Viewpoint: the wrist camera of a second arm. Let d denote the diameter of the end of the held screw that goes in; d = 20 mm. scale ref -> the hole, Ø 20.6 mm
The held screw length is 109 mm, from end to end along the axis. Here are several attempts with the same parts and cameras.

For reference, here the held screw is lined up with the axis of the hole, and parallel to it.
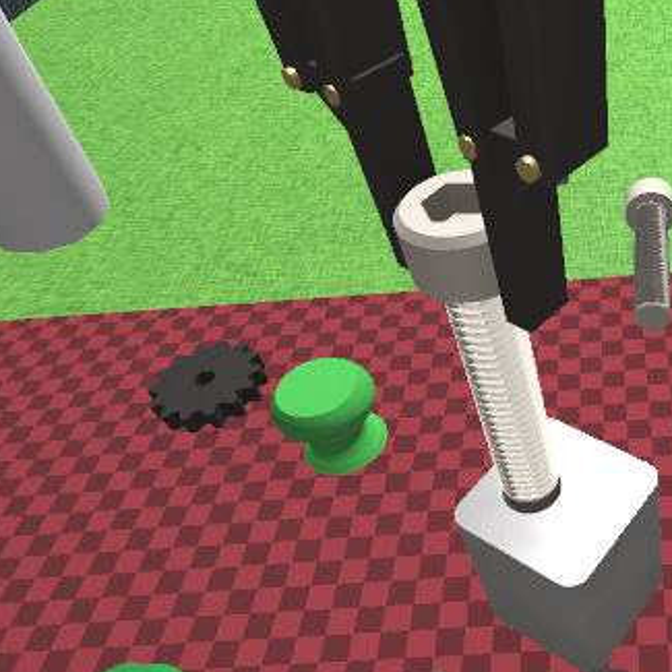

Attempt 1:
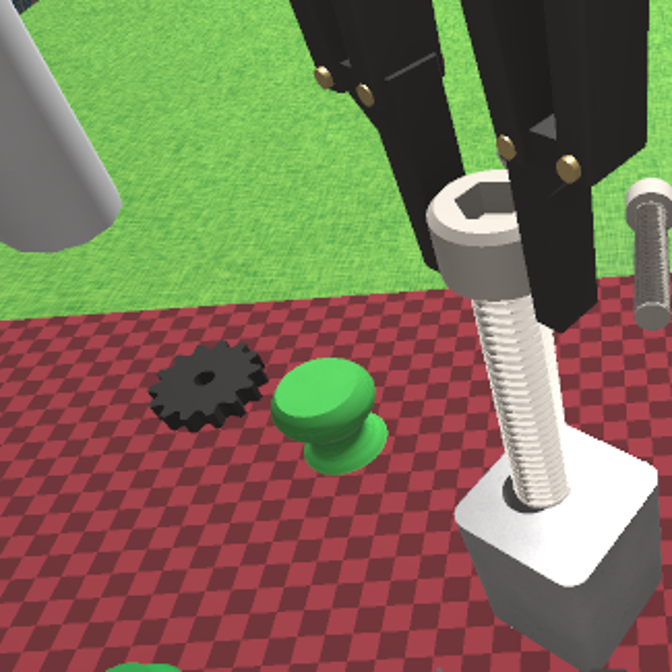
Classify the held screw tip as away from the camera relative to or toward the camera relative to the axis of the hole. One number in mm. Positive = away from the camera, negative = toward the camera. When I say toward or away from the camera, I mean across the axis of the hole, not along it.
-4.0

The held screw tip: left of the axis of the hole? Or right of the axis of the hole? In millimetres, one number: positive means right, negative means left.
+4.1

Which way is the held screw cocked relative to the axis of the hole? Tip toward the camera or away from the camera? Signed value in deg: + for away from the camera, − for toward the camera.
-1.2
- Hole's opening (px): (531, 488)

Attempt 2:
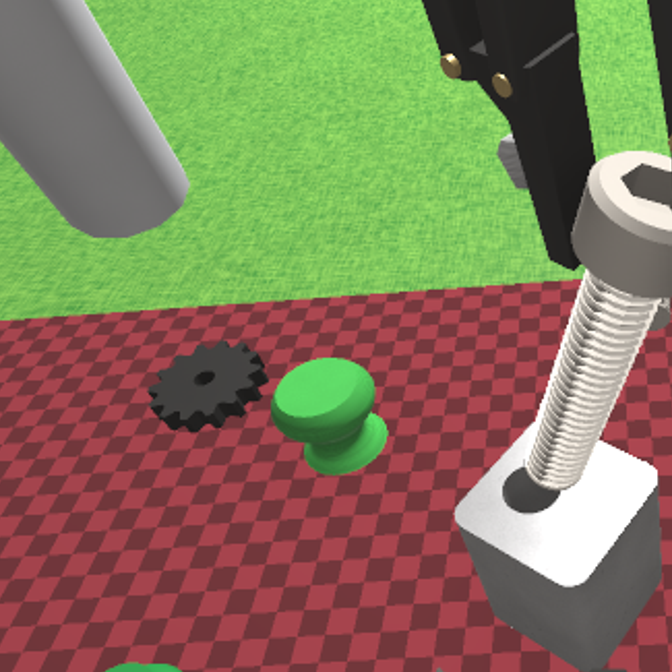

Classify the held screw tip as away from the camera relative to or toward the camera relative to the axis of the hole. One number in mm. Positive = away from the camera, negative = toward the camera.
-5.6

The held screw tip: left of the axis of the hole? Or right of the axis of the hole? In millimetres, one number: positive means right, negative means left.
+8.6

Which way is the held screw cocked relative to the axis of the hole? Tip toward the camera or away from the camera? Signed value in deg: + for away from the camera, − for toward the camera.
+7.6
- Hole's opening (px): (531, 488)

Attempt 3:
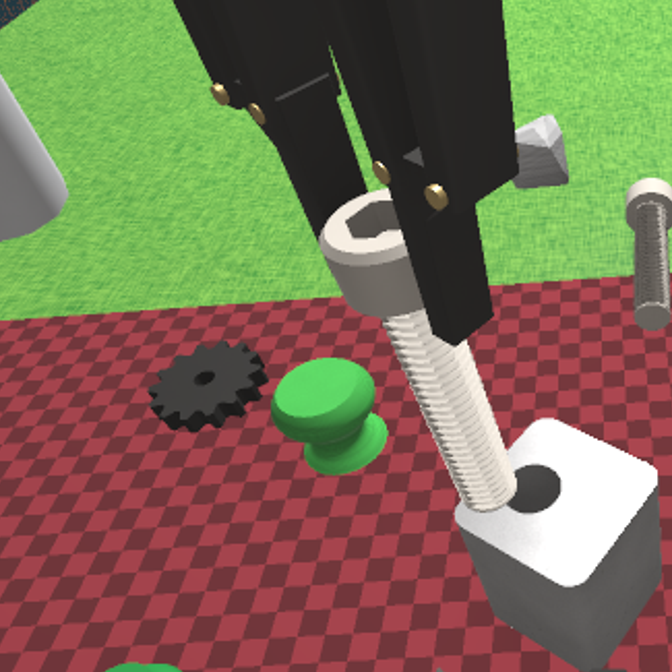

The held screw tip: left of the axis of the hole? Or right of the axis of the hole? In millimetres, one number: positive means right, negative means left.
-14.0

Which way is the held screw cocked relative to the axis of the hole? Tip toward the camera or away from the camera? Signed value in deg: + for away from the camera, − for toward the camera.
-1.8
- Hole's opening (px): (531, 488)

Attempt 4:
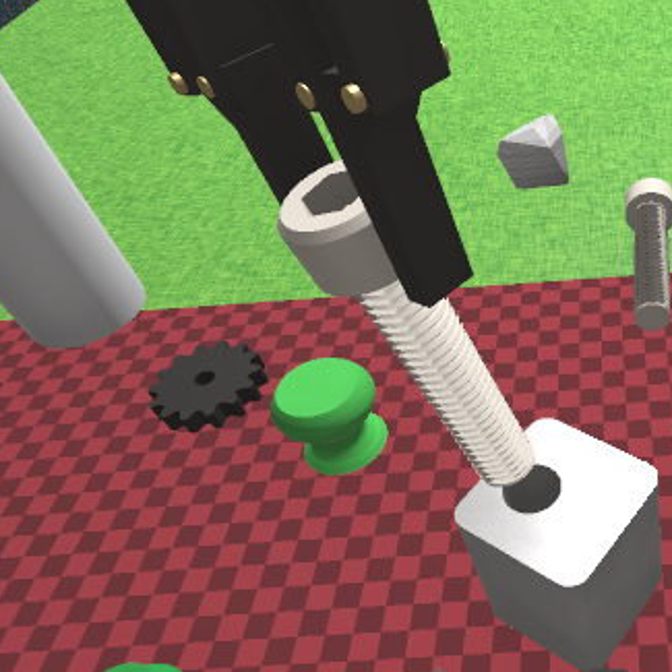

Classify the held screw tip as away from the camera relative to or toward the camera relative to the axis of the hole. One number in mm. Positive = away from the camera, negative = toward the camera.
+2.6

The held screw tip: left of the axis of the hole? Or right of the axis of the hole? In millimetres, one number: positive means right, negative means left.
-5.6
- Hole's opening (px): (531, 488)

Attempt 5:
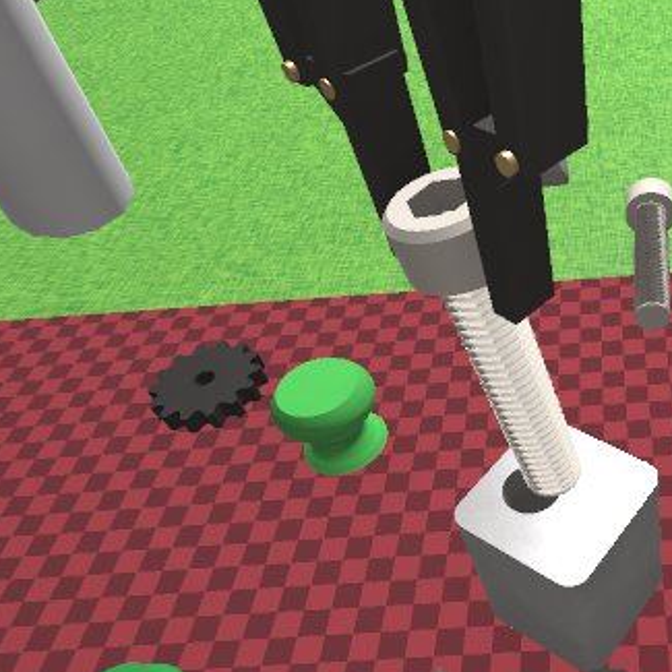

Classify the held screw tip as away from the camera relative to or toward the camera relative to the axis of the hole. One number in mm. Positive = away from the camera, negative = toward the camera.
+0.3

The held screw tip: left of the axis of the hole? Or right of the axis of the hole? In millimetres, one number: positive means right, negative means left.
+8.5

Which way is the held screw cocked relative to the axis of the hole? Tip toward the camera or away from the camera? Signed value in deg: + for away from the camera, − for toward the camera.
-3.1
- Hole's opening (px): (531, 488)
